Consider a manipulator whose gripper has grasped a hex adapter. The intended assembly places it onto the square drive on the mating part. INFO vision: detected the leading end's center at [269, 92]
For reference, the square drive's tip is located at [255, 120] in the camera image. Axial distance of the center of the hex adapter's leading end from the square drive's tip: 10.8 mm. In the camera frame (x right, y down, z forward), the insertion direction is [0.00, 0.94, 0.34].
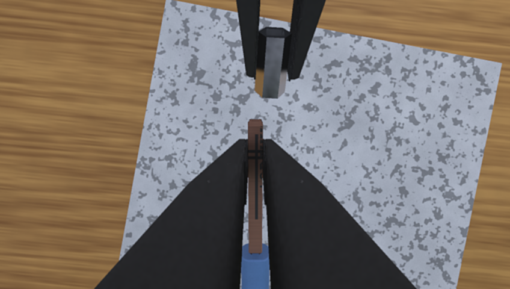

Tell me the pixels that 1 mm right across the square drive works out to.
2.4
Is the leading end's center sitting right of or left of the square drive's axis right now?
right
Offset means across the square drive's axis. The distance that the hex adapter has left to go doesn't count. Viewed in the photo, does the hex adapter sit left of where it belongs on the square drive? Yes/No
No
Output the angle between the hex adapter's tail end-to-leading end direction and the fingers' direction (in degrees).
0.0°
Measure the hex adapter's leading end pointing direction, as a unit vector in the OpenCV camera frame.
[-0.06, 0.78, 0.62]
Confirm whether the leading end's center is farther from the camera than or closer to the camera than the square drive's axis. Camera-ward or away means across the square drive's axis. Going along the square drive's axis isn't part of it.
farther
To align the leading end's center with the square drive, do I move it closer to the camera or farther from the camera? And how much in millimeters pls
closer, 5.7 mm
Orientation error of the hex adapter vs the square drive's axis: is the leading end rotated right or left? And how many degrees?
left, 3.5°
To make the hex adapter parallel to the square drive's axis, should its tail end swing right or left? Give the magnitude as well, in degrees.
left, 3.5°
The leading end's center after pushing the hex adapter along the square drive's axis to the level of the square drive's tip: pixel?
[269, 116]
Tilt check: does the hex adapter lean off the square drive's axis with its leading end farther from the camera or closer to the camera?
farther
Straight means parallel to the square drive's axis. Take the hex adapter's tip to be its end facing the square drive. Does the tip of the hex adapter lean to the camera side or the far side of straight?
It leans to the far side, by 18.3°.
